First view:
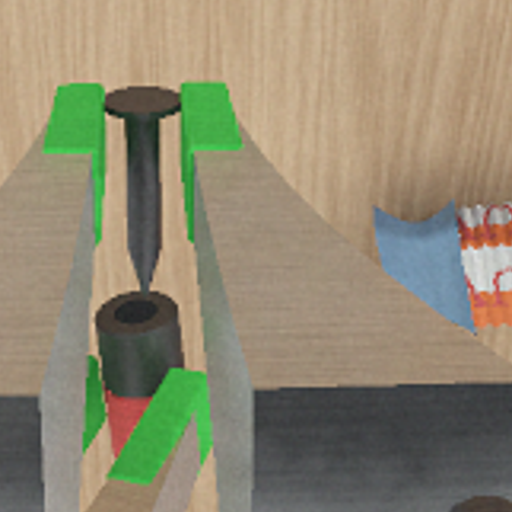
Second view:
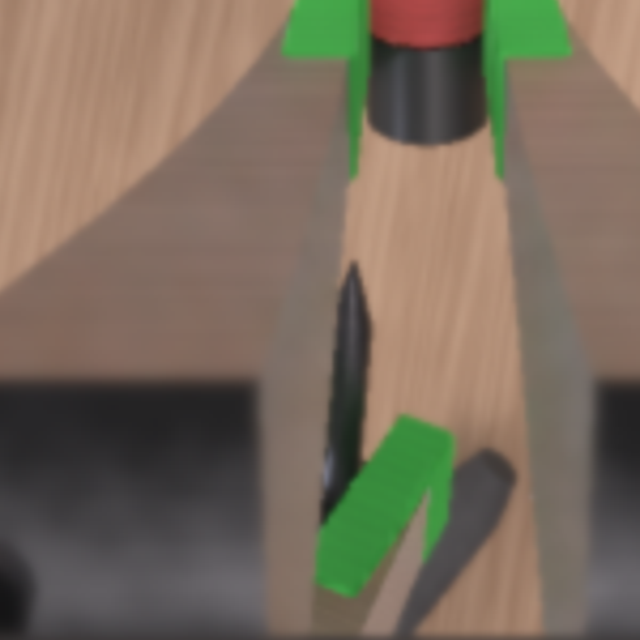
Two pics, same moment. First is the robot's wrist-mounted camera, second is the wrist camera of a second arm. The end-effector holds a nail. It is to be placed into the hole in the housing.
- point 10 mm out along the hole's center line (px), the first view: (128, 253)
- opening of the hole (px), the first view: (136, 311)
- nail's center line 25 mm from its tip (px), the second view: (339, 467)
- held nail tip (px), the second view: (354, 263)
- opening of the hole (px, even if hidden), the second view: (427, 119)
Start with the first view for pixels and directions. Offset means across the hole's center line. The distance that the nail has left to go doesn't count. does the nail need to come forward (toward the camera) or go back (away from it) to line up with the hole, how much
back, 13 mm
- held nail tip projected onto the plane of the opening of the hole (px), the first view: (153, 359)
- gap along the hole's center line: 10 mm
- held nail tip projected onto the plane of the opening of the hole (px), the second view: (352, 170)
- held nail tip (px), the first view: (145, 294)
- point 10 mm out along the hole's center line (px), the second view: (428, 203)
